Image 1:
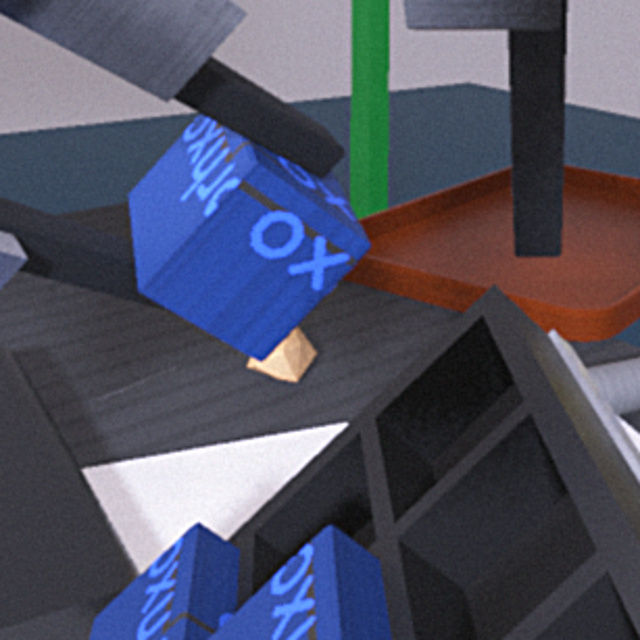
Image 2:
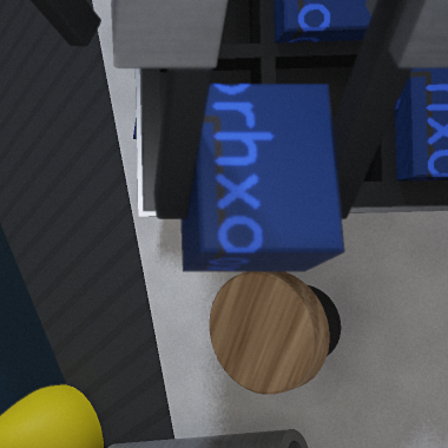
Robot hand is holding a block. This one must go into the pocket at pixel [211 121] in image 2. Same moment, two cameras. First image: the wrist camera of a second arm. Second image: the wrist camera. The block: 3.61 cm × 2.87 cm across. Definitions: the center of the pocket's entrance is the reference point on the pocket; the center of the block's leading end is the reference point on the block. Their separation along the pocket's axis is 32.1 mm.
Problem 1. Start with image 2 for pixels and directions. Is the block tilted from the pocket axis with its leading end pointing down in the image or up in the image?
down
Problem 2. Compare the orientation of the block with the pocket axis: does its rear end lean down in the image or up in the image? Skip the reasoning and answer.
up
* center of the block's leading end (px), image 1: [300, 258]
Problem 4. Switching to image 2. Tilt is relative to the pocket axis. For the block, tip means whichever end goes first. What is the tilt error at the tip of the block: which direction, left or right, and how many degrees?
Left, 3°
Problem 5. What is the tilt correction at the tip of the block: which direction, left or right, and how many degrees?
Right, 3°
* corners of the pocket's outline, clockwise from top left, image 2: [159, 60], [261, 57], [263, 183], [161, 186]
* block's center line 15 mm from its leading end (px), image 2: [253, 180]
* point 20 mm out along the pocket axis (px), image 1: [362, 341]
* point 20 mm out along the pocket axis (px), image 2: [221, 110]
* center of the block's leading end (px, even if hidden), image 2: [238, 198]
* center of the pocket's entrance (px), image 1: [442, 409]
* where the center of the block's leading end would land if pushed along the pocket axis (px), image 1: [418, 361]
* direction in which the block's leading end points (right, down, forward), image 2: [0.00, 0.24, 0.97]
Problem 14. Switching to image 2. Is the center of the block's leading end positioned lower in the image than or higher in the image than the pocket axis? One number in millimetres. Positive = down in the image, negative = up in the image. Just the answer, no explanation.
+23.6
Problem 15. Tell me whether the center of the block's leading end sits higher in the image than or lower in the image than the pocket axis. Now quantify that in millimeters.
lower, 23.6 mm
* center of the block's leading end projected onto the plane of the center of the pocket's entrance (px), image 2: [219, 202]
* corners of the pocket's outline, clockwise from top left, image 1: [374, 417], [482, 314], [524, 400], [394, 523]
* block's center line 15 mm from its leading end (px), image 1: [237, 215]
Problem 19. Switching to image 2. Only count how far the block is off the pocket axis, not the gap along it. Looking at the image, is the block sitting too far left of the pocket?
No
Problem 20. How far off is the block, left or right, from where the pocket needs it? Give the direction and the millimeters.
2.2 mm right
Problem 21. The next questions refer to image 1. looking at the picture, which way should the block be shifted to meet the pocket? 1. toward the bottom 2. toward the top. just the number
1
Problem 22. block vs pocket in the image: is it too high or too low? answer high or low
high
